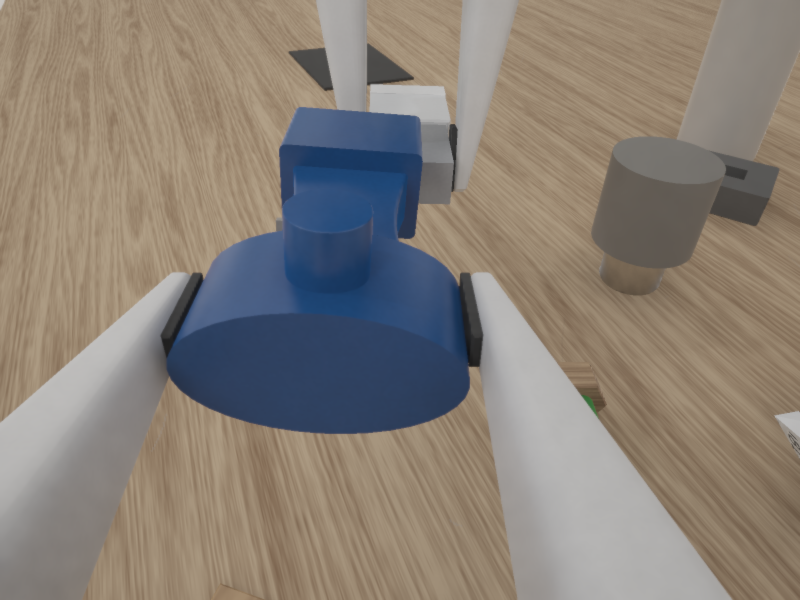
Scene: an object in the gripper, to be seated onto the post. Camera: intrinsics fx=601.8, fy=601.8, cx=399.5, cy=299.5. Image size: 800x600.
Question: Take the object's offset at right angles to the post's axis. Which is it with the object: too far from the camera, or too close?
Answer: Too close to the camera, 10.0 mm.

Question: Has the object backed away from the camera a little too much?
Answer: No

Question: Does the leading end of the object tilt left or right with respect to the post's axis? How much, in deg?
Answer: Right, 1 degree

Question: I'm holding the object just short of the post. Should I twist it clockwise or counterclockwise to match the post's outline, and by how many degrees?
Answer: Counterclockwise, 2 degrees.

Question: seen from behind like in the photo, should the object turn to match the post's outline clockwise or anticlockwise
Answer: anticlockwise

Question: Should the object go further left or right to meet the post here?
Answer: right

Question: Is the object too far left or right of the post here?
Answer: left

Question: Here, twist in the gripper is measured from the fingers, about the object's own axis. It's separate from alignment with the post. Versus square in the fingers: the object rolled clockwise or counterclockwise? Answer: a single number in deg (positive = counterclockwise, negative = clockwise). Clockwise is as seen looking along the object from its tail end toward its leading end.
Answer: -4
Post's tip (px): (411, 183)
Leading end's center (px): (357, 151)
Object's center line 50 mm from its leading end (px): (339, 257)
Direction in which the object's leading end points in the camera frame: [0.01, -0.60, 0.80]
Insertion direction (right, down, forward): [-0.01, -0.60, 0.80]
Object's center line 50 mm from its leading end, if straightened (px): (345, 257)
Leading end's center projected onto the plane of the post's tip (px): (357, 147)
